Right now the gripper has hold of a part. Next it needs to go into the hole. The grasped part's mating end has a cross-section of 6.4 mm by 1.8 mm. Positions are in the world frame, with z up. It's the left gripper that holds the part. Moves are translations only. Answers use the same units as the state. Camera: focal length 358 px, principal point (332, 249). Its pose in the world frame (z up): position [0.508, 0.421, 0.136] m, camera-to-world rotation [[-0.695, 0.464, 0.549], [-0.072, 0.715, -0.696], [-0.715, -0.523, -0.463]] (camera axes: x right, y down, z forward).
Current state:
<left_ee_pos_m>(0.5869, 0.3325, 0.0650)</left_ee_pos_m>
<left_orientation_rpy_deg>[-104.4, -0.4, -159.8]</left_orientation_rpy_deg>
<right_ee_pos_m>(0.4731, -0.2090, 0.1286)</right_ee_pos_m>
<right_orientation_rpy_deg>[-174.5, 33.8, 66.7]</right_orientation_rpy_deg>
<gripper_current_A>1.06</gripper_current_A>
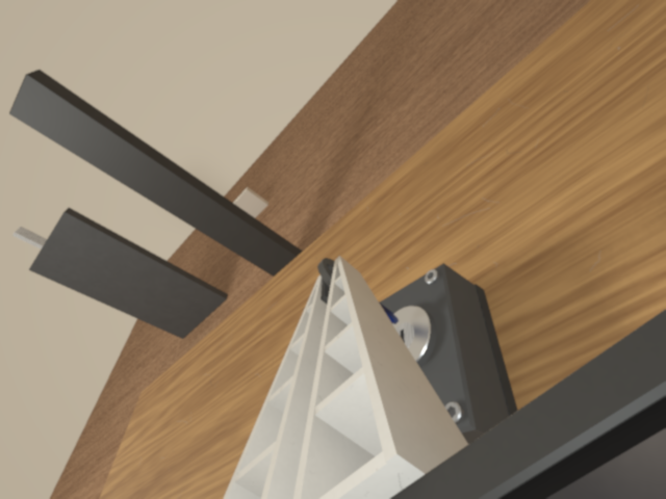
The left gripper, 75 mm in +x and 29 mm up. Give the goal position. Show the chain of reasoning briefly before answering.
Now at (0.5869, 0.3325, 0.0650)
Move by (0.0750, 0.0000, 0.0290)
x: 0.5869 + 0.0750 = 0.6619
y: 0.3325 + 0.0000 = 0.3325
z: 0.0650 + 0.0290 = 0.0940
Answer: (0.6619, 0.3325, 0.0940)
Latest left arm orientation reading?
[-104.4, -0.4, -159.8]
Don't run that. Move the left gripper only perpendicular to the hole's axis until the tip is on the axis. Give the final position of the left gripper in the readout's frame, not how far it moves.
(0.5882, 0.3373, 0.0649)
